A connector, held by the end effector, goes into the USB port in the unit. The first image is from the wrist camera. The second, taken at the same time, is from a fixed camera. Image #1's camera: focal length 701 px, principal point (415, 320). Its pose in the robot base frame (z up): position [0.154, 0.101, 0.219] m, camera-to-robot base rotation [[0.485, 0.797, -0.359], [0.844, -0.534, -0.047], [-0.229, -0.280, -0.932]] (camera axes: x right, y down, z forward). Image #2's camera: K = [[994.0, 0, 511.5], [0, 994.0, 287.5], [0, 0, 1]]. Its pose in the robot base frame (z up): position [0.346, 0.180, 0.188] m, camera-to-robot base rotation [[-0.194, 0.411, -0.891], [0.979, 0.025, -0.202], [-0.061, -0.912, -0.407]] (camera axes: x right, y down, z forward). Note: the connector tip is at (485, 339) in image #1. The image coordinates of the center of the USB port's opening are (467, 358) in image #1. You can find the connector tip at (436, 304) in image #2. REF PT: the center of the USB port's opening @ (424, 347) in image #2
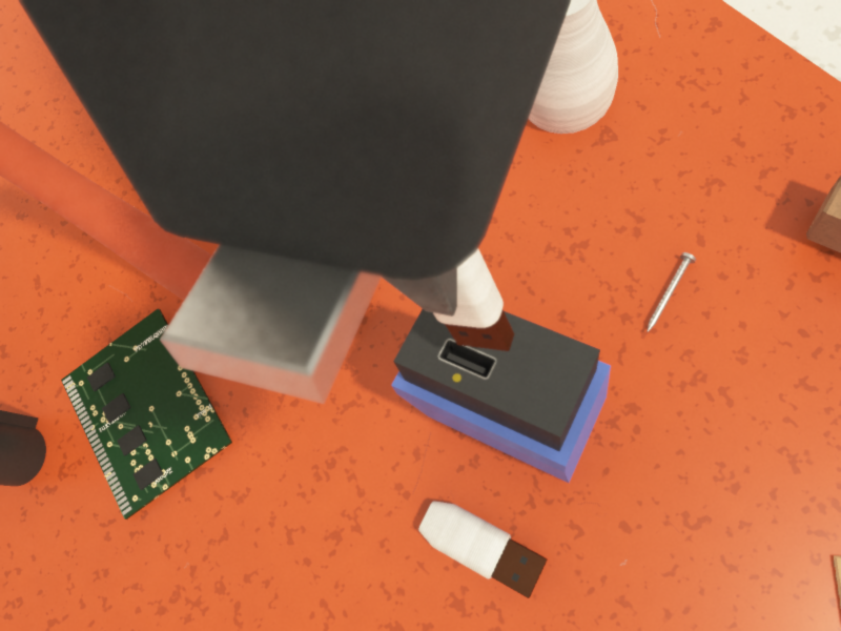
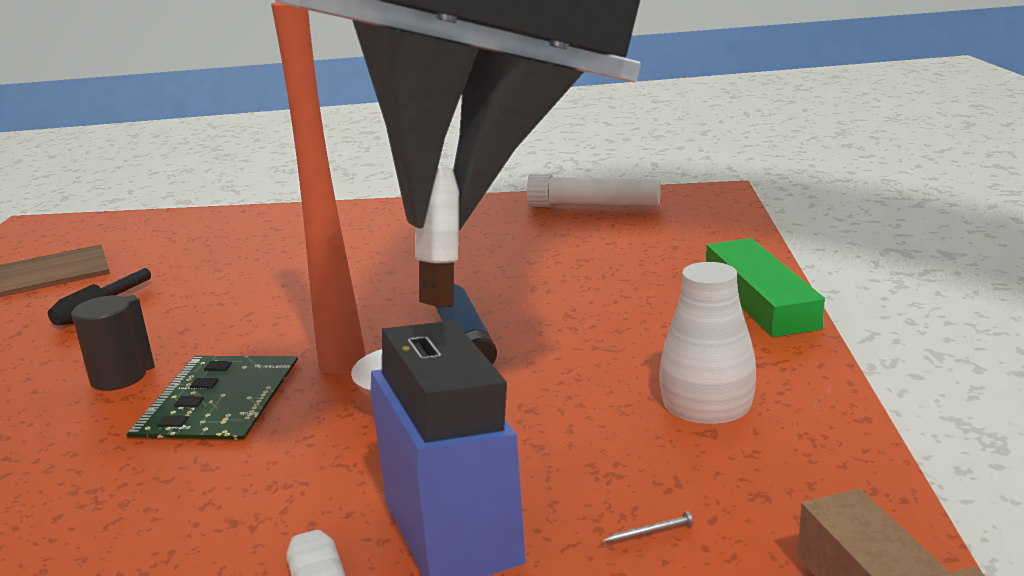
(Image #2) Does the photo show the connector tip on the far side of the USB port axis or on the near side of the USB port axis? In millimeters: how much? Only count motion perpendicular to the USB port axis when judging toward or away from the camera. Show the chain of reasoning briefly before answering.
Image #2: leading end at (436, 304), USB port at (424, 347)
Image #1: leading end at (485, 339), USB port at (467, 358)
Let g be the gap along the axis, d the offset away from image #2's camera, and s the offset to the right in image #2
s ≈ 3.0 mm
In image #2 it looks 11.7 mm out along the axis: 0.91 g + 0.42 d = 11.7
In image #1 it looks 2.7 mm out along the axis: 0.36 g + 0.82 d + 0.45 s = 2.7
Solving: g = 15.2 mm, d = -5.0 mm
Final answer: near side, 5.0 mm

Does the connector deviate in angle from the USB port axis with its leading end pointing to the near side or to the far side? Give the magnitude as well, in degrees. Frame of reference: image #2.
near side, 15 degrees

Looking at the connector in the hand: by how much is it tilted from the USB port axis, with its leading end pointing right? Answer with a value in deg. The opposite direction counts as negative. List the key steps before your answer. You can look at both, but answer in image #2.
Leading end at (436, 304)
30 mm back along its center line: (436, 194)
If it were straight, that would be at (439, 198)
The difference has a component of 2.3 px left
At about 3.78 px/mm, that's 2.3 / 3.78 = 0.6 mm
Its back end leans asin(0.6 / 30) = 1° that way, so its leading end points right
Final answer: 1

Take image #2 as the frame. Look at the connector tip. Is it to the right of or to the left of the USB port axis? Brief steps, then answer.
Leading end at (436, 304), USB port at (424, 347)
Gap along the axis ≈ 15.2 mm
Pushed straight in, it lands at (434, 354)
Its miss has a component of 10.7 px right
Scale that way ≈ 3.58 px/mm
Offset = 10.7 / 3.58 = 3.0 mm
Final answer: right

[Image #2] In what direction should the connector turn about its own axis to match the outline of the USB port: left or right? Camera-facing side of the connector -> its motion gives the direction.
left

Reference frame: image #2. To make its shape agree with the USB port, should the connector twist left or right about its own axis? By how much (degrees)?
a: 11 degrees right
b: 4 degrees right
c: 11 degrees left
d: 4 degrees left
c

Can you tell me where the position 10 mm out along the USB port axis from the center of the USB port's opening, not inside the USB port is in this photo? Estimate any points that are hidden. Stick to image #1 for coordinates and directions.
(462, 343)

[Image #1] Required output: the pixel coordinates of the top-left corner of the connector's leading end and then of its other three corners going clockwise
(463, 327), (515, 333), (509, 352), (457, 345)

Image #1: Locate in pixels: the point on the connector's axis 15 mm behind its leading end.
(464, 301)

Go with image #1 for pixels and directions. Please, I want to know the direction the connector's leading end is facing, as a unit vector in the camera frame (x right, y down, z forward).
[0.35, 0.52, 0.78]

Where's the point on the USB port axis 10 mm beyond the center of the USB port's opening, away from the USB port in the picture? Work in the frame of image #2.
(424, 314)

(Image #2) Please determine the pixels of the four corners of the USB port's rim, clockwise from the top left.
(409, 339), (425, 337), (439, 355), (422, 357)

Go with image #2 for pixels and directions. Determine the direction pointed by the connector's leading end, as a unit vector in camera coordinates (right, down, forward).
[-0.02, 0.99, 0.12]

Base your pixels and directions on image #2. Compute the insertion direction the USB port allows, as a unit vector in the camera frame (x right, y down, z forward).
[-0.05, 0.93, 0.36]

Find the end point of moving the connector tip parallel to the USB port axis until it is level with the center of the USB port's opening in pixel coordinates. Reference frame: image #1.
(491, 363)

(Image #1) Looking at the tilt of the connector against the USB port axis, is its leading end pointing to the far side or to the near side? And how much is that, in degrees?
near side, 12 degrees

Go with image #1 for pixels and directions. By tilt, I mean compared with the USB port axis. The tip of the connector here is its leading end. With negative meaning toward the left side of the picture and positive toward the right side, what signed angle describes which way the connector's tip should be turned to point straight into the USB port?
-9°
